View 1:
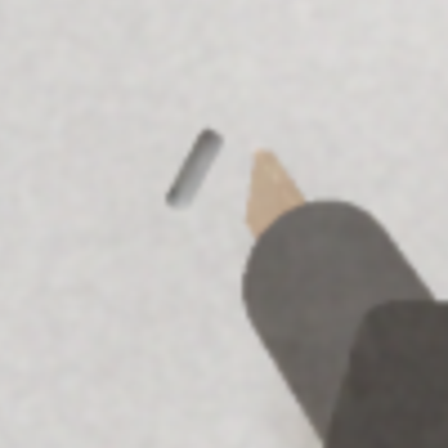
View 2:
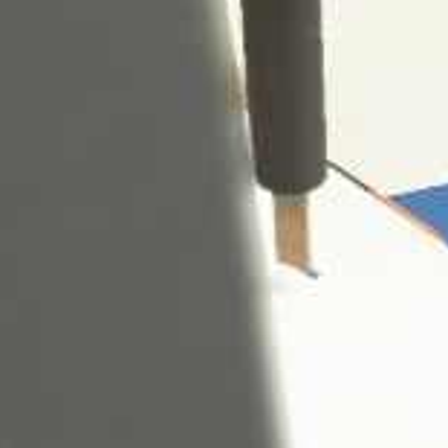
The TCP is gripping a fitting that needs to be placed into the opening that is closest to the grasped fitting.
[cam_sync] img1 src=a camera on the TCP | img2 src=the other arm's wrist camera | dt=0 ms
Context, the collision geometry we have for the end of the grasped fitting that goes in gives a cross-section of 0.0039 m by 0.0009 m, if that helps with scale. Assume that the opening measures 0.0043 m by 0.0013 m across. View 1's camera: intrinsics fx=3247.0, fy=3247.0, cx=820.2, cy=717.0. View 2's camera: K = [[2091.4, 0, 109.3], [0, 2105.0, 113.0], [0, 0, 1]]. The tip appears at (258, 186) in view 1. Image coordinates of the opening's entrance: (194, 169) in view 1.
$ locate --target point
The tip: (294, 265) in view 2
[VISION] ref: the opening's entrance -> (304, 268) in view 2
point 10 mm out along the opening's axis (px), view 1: (240, 242)
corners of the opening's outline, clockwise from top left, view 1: (203, 125), (227, 136), (186, 213), (161, 202)
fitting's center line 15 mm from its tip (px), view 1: (338, 307)
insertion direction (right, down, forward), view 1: [-0.36, -0.47, 0.81]
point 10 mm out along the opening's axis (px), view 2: (302, 192)
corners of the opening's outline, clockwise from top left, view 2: (286, 260), (295, 255), (322, 275), (313, 280)
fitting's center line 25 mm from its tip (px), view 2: (284, 64)
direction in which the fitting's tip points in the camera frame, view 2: [0.09, 0.81, 0.59]
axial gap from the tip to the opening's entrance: 2.4 mm
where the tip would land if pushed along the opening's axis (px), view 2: (294, 282)
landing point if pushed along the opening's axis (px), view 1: (247, 170)
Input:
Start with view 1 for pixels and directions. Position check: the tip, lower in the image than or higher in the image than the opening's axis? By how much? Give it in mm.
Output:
lower, 0.4 mm
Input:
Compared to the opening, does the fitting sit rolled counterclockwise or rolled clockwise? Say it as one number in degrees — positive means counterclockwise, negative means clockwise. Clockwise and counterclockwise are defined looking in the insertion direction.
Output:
21
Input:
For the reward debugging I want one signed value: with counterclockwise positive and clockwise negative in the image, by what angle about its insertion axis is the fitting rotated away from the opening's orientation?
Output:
21°
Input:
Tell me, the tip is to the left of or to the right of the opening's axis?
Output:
right
